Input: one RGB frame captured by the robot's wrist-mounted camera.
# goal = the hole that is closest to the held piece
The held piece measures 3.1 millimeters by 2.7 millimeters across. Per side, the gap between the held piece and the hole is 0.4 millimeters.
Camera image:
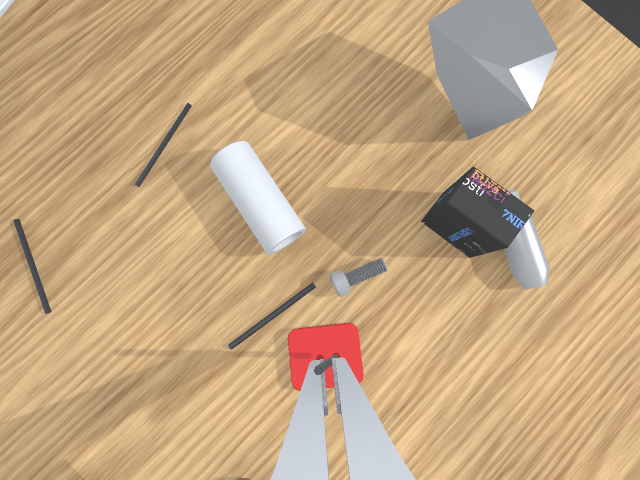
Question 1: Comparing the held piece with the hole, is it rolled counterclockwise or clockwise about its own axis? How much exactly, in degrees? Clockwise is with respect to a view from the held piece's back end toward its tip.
Hard to tell from this view: somewhere between 17° clockwise and 20° counterclockwise. A closer look or another angle would help.
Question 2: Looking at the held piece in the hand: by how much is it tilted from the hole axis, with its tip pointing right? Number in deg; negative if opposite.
8
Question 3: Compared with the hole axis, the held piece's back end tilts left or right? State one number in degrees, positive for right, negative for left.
-8
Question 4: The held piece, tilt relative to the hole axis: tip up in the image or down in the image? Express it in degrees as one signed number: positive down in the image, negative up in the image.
3
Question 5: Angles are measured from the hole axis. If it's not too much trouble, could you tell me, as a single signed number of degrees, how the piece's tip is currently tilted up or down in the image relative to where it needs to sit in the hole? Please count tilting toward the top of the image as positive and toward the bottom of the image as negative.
-3°
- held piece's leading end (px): [335, 357]
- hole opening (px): [336, 356]
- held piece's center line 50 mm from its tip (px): [319, 369]
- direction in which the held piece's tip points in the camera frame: [0.15, 0.20, 0.97]
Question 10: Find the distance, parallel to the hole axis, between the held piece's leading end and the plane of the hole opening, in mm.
Hard to tell when looking along the axis: probably 0 to 21 mm. A side view would help.
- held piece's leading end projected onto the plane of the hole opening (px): [334, 355]
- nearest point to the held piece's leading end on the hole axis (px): [336, 359]
